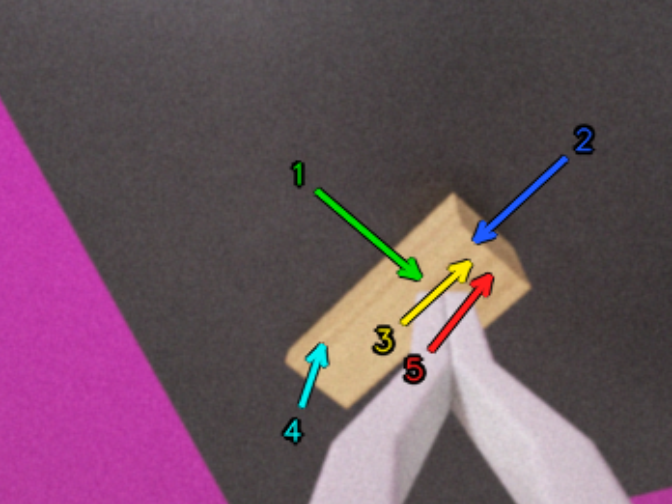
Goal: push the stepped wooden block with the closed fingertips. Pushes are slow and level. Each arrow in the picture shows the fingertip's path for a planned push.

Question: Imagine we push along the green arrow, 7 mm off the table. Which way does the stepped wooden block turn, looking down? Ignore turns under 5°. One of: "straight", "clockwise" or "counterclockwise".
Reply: straight
